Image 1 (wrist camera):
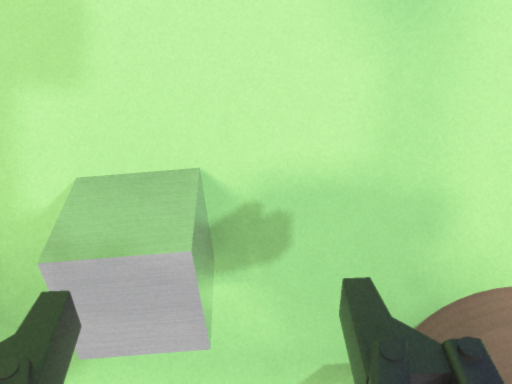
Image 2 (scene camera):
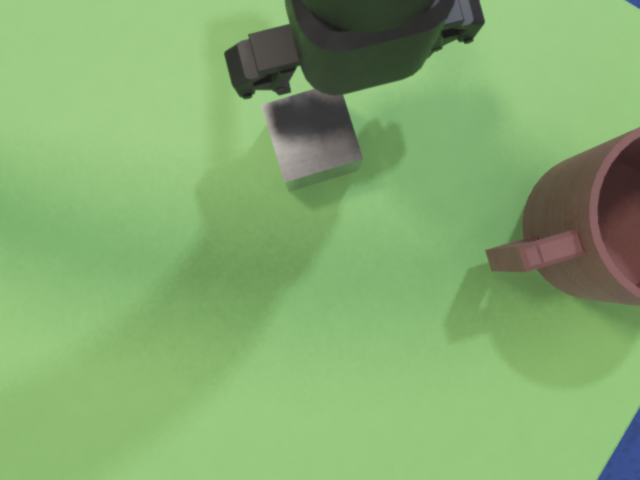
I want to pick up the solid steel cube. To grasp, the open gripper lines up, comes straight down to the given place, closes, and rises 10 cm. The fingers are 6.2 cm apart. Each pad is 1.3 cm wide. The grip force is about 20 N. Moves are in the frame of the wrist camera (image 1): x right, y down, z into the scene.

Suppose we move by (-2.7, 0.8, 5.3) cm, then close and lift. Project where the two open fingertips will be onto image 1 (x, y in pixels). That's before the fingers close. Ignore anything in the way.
(51, 295) and (233, 287)

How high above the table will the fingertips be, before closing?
2.1 cm

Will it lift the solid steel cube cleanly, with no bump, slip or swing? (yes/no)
yes
